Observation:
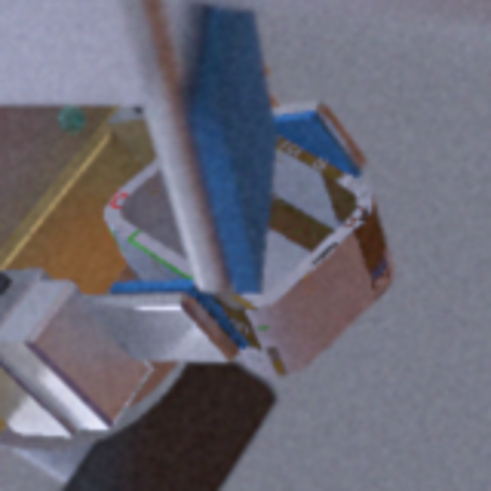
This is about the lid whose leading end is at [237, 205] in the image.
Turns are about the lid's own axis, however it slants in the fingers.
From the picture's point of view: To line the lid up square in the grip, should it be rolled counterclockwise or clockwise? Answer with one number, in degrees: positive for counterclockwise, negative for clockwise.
15
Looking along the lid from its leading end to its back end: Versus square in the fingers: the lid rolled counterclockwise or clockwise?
Clockwise
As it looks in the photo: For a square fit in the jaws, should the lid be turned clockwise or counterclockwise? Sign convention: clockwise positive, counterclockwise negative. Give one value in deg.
-15
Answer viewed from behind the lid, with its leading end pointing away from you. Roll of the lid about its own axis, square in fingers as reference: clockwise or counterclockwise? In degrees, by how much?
Counterclockwise, 15 degrees
